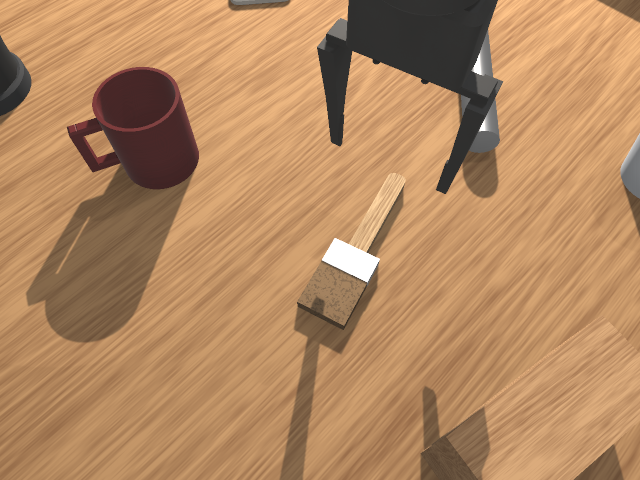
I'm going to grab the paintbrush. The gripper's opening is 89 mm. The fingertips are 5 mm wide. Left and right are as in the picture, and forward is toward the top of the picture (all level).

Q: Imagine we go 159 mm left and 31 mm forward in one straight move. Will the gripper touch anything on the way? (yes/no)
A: yes
